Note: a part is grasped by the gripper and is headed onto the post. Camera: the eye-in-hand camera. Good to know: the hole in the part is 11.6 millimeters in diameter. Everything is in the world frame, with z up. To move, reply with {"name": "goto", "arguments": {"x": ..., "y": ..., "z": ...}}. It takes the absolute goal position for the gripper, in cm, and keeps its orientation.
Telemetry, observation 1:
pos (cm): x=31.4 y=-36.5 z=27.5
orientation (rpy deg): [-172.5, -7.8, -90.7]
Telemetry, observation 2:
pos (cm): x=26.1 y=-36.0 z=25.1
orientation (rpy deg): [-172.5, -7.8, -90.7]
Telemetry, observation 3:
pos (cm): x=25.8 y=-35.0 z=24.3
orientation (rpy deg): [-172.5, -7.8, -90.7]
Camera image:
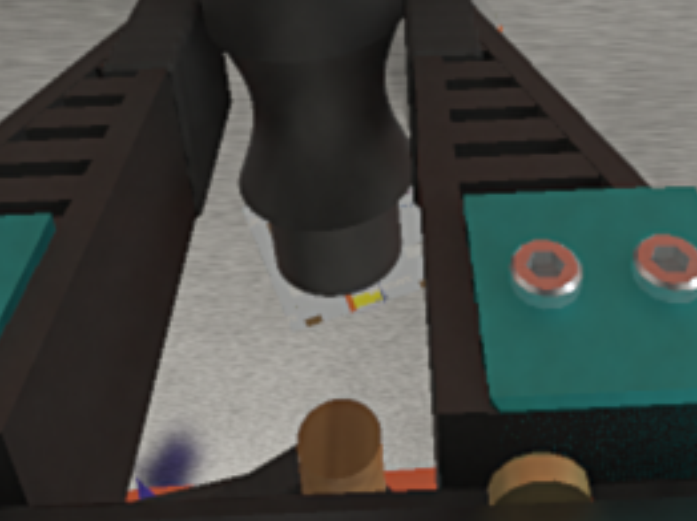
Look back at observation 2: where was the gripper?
x=26.1 y=-36.0 z=25.1
